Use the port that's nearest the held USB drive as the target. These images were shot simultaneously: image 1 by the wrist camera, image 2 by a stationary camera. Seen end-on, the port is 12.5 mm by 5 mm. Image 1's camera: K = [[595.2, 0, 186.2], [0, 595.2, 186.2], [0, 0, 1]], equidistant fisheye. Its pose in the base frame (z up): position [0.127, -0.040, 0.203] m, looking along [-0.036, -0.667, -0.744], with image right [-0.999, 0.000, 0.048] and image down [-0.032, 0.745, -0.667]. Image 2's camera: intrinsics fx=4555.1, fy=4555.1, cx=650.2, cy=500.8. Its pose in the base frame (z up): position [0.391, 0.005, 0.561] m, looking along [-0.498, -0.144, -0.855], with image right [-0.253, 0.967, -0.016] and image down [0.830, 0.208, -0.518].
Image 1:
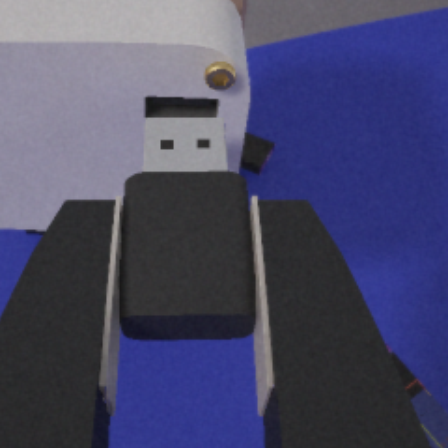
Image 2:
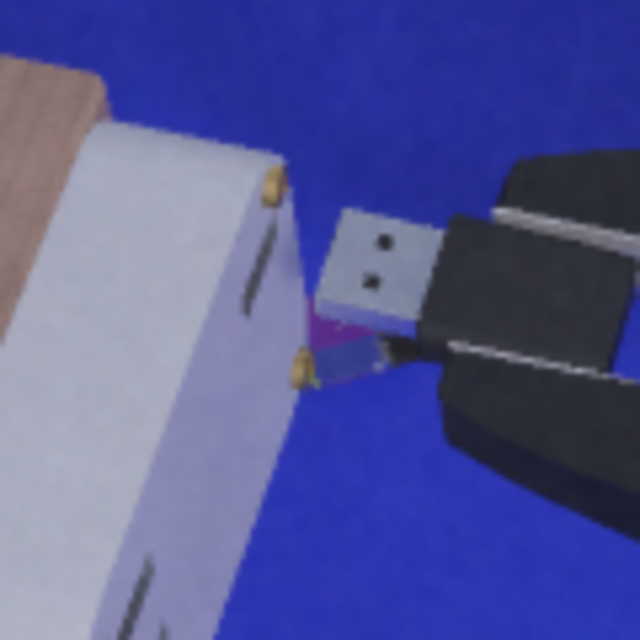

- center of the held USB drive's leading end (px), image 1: [184, 126]
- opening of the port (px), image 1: [181, 108]
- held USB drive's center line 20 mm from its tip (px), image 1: [186, 235]
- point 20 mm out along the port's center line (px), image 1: [180, 198]
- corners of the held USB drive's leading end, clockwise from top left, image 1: [145, 116], [224, 116], [222, 136], [146, 136]
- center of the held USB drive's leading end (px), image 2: [329, 261]
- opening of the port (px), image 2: [259, 267]
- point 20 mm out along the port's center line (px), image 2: [430, 303]
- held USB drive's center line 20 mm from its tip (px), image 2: [502, 301]
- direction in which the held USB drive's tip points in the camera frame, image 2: [-0.97, -0.23, 0.08]
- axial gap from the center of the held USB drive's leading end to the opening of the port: 8.3 mm
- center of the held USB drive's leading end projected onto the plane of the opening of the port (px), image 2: [258, 246]
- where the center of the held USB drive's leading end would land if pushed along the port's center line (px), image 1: [184, 92]
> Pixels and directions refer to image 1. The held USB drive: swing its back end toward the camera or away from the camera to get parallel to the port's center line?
toward
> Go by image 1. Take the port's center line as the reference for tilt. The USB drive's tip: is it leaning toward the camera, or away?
toward
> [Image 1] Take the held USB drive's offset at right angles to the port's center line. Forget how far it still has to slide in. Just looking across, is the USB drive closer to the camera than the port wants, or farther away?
closer
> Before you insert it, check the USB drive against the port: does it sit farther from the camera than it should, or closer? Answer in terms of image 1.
Closer
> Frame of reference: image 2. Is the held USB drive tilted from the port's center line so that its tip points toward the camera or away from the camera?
toward
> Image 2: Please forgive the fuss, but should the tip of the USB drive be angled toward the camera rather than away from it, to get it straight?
No
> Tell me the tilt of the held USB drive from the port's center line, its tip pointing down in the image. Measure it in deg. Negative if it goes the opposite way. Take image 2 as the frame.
-1.3
